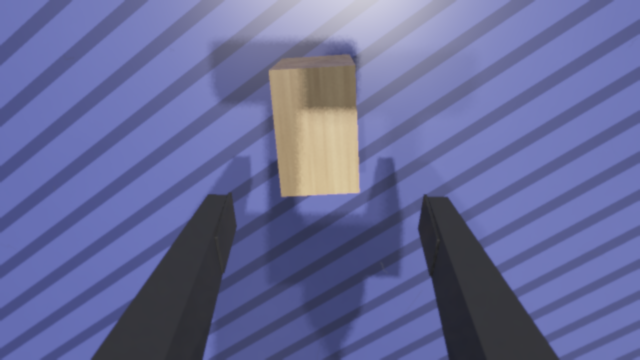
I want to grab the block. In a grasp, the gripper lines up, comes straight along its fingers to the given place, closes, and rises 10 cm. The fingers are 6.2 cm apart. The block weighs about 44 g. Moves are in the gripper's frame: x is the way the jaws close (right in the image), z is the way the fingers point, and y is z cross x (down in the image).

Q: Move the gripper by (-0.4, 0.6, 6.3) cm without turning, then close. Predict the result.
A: It's held firmly, and lifts cleanly.
